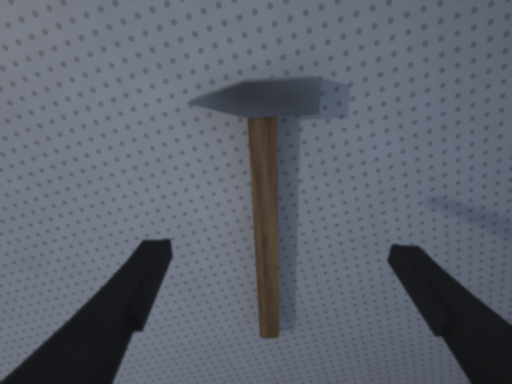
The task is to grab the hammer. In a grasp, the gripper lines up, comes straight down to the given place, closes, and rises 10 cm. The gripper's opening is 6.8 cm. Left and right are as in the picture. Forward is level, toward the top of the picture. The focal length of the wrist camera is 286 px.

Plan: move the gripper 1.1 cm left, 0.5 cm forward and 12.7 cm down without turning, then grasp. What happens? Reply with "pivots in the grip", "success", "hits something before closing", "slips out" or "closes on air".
success
